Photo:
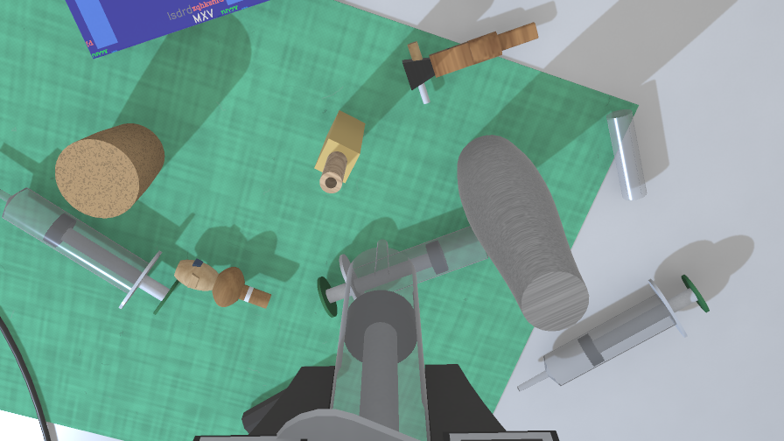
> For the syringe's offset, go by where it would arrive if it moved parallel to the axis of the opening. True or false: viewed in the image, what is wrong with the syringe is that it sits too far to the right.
True
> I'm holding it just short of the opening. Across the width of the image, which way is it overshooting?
To the right.
